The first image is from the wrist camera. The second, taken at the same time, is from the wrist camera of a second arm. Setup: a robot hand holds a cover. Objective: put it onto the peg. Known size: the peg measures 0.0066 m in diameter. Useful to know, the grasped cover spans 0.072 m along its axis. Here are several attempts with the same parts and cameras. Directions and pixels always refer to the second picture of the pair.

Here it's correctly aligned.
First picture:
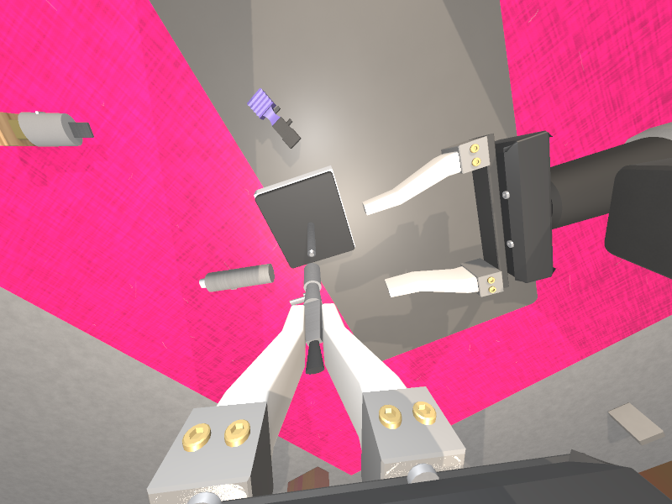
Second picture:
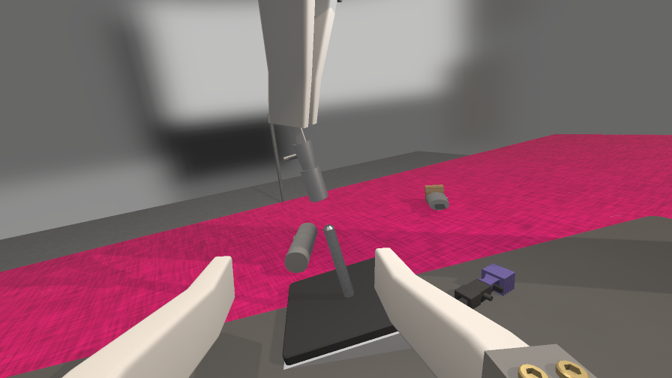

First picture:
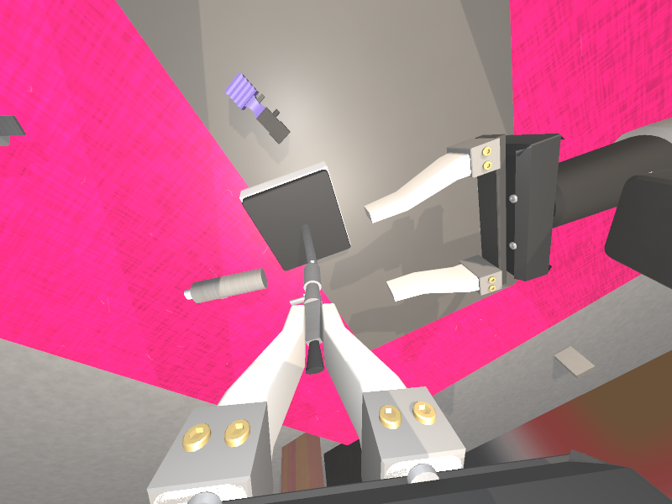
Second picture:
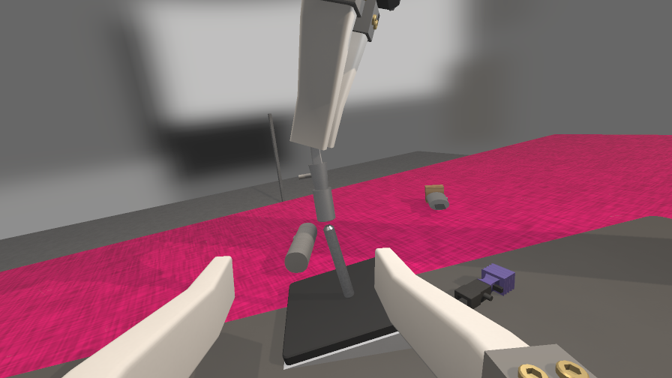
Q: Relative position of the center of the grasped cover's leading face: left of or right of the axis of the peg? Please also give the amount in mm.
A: 0.5 mm right
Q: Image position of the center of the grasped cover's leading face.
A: (326, 219)
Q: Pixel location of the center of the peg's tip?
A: (327, 225)

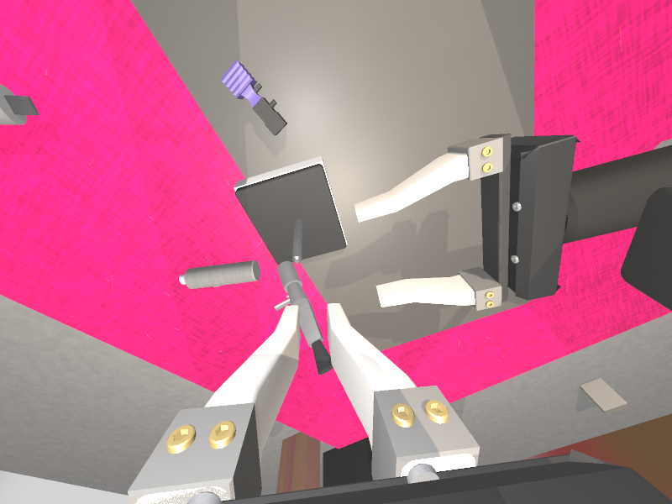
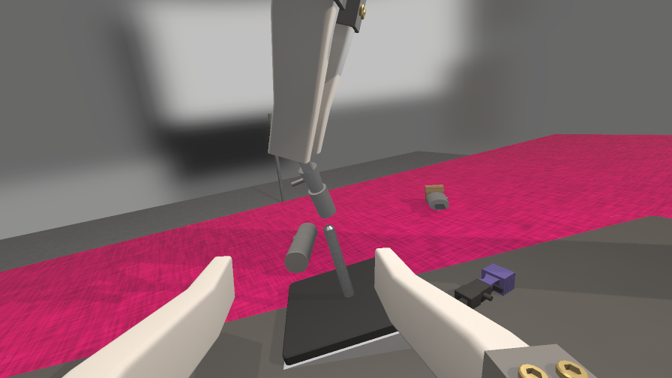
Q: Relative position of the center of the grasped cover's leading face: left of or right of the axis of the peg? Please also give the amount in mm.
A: 2.3 mm right
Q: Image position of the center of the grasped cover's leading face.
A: (327, 212)
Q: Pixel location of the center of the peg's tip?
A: (327, 225)

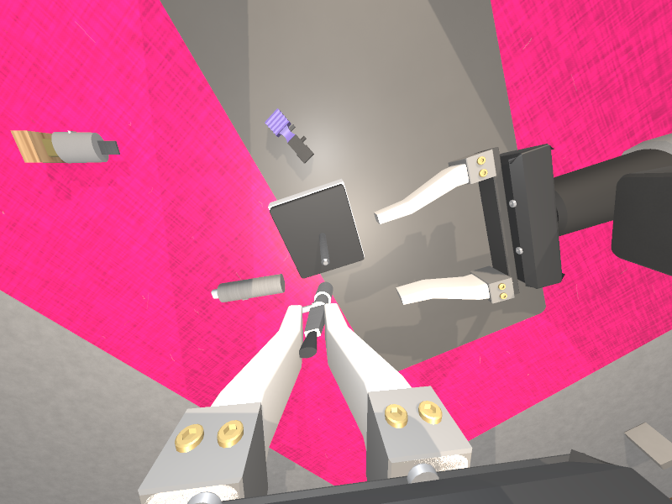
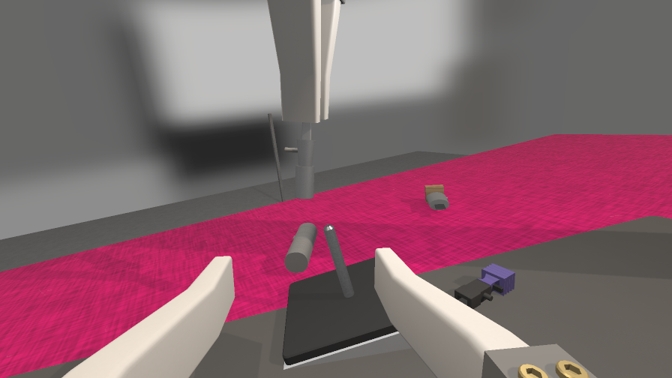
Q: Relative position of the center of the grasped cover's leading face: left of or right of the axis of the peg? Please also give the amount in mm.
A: 8.1 mm left
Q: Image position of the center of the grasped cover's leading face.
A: (304, 197)
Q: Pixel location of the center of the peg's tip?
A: (327, 225)

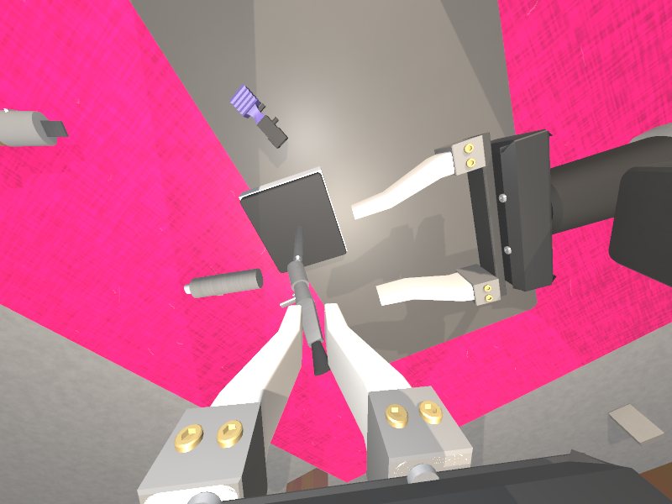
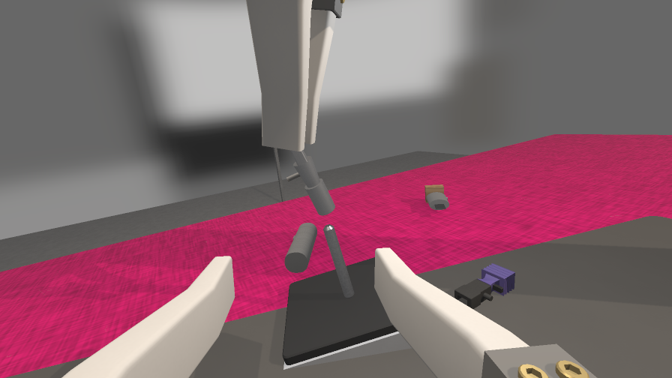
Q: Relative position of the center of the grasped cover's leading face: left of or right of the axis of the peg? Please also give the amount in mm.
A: 2.3 mm right
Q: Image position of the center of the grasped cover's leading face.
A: (326, 209)
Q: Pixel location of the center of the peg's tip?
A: (327, 225)
